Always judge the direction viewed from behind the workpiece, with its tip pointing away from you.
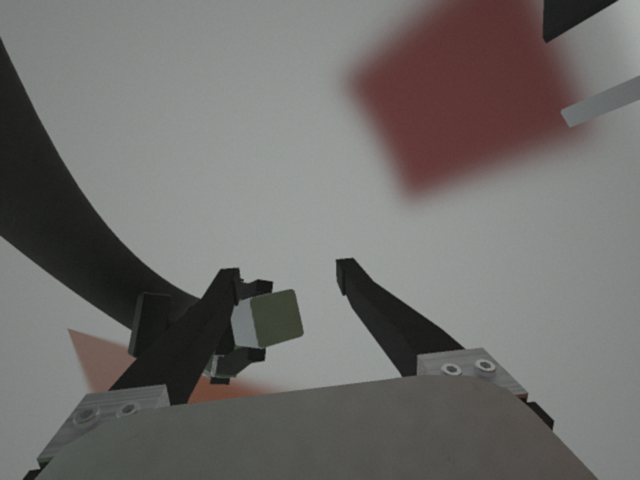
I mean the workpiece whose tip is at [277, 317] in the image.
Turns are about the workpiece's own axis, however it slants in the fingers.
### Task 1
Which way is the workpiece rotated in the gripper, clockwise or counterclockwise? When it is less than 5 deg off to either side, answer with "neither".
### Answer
Clockwise
